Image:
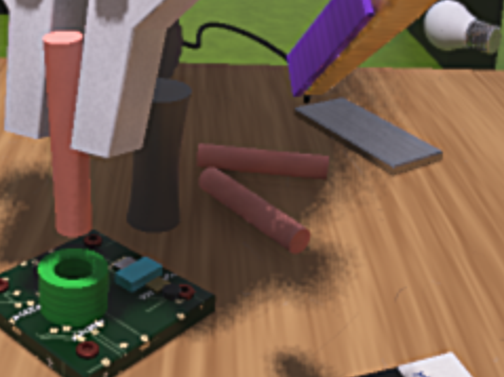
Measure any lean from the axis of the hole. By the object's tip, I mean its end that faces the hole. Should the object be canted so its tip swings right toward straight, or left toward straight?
Left
